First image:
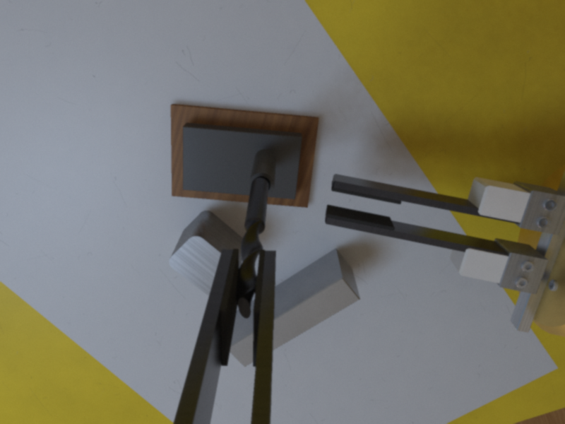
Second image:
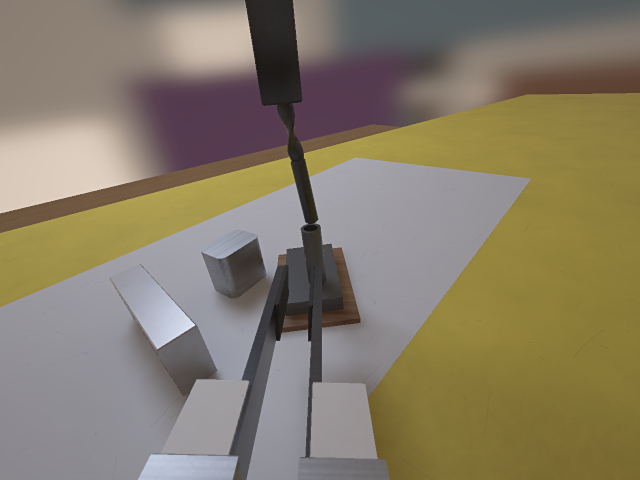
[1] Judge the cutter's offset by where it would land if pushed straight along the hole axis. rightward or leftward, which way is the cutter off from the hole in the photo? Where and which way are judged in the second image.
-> rightward
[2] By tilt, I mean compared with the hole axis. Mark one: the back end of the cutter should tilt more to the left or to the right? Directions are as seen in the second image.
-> right
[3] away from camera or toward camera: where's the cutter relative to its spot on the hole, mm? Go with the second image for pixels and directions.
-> away from camera, 0.7 mm
